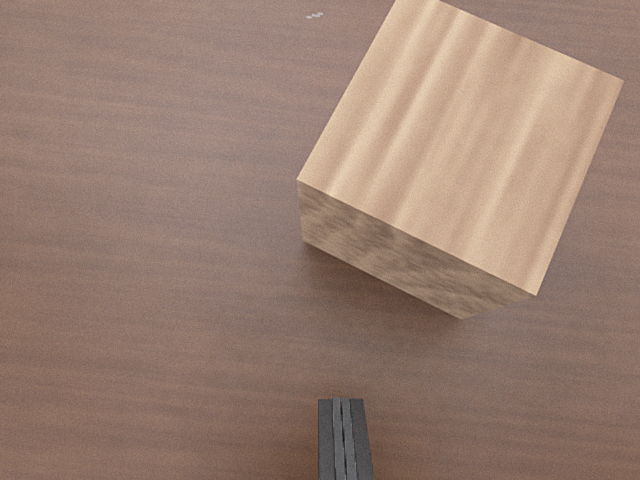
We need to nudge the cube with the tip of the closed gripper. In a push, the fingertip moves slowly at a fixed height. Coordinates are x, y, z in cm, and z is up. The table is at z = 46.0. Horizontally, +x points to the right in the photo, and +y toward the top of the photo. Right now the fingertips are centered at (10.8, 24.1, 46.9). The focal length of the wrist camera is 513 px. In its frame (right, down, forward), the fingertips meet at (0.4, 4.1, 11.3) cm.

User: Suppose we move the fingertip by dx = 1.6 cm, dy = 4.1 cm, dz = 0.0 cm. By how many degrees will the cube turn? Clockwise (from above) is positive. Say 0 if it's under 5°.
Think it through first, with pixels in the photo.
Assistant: The push goes from (340, 424) to (406, 242).
In the photo, it goes mostly up.
The center of mass is at (436, 173). Projected to the push's height, it's at (424, 193).
The push's line passes through the center of mass.
Pushing up, through the center of mass, slides it with almost no turn.
Answer: 0

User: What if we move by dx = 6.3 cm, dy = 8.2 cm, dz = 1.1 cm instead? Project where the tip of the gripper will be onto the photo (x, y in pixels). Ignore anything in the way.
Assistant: (600, 66)
